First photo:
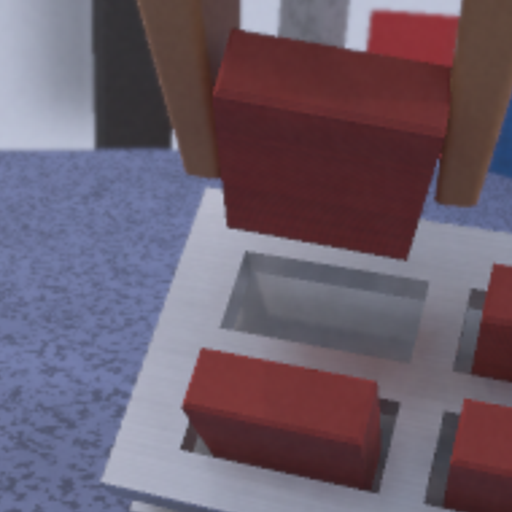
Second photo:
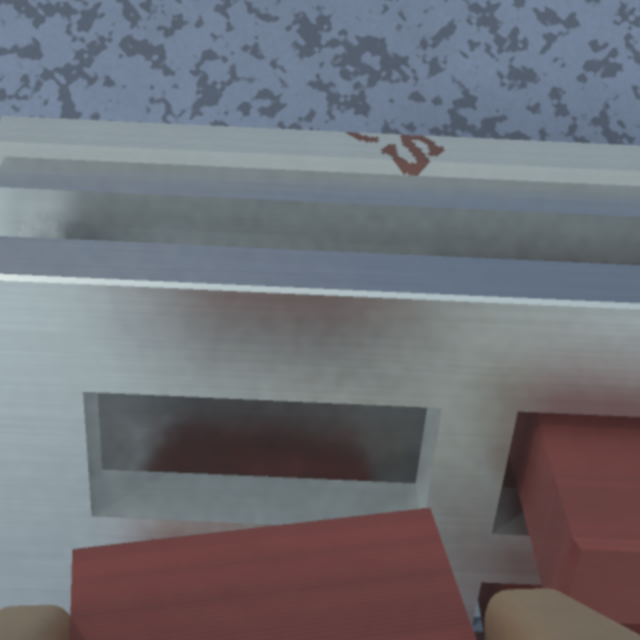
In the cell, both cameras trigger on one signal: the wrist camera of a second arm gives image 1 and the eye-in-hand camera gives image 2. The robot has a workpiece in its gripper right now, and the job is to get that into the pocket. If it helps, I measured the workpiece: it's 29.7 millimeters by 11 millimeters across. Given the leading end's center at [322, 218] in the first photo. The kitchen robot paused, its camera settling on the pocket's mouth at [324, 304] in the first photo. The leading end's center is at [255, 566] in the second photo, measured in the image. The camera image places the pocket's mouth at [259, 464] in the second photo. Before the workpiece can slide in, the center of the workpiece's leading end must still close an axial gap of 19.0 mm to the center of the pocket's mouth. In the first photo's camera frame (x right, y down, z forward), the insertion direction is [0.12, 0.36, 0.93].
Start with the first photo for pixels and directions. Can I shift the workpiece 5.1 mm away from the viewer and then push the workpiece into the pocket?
Not yet. That move goes the wrong way. Swing the workpiece's tail end 7.6 deg to the left and 4.5 deg away from the viewer, pivoting on its leading end. Roll it 3.8 deg clockwise, as seen from its tail end. Move the workpiece 5.1 mm toward the viewer. Then guide it straight in.

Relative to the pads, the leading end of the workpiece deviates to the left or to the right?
left

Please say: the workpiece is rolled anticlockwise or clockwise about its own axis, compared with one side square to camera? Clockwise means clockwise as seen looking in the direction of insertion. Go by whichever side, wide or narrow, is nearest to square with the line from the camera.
clockwise
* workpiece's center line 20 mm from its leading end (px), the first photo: [330, 139]
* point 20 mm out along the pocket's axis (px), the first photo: [313, 242]
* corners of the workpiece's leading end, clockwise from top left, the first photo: [244, 178], [411, 209], [402, 258], [232, 227]
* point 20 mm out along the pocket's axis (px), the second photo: [252, 619]
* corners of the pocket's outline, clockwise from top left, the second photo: [82, 391], [442, 407], [422, 531], [91, 516]
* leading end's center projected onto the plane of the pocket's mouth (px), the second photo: [261, 423]
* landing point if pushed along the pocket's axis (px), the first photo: [331, 279]

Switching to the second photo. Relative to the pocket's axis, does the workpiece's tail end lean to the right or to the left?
right

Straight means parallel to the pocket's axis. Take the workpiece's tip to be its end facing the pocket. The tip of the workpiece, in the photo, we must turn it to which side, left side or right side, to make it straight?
right

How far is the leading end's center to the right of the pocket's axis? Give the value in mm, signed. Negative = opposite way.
0.0
